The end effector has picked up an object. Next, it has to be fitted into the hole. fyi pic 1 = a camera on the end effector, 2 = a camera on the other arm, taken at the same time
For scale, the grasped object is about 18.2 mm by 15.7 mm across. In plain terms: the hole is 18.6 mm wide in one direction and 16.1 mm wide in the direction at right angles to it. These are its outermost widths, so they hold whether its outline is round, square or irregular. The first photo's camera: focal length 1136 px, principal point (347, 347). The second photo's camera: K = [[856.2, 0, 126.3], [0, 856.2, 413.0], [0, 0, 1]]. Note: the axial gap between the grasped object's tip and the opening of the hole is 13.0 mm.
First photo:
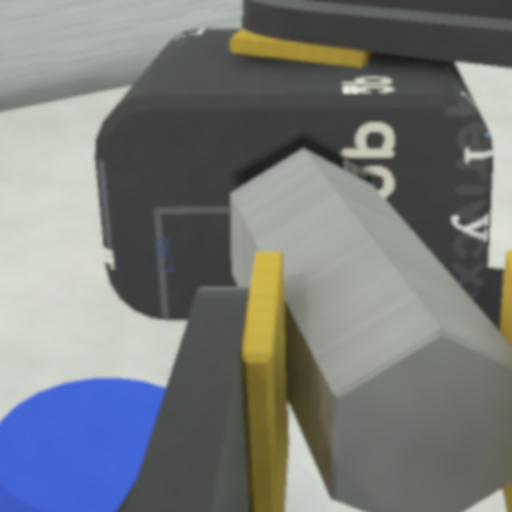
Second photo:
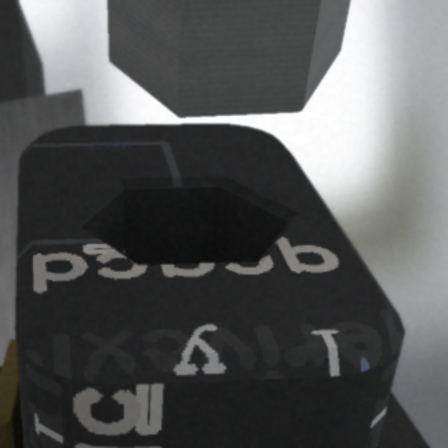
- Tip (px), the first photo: (301, 228)
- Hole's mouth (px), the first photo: (304, 212)
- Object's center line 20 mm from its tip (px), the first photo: (347, 301)
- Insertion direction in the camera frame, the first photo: [-0.01, -0.41, 0.91]
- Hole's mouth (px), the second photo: (185, 216)
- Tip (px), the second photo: (225, 60)
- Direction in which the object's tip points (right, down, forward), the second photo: [0.01, 0.61, 0.79]
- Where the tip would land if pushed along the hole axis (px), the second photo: (212, 216)
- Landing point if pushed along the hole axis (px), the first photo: (305, 193)

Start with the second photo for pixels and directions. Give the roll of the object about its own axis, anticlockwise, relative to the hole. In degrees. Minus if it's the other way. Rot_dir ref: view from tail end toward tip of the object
-2

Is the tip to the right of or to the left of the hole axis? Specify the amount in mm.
2.4 mm right

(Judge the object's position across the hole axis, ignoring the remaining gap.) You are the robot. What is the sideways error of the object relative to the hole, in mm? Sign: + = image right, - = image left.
+2.4 mm

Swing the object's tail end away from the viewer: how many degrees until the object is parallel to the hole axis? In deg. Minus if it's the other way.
15

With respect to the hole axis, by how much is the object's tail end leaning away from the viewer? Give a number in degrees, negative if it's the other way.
-15
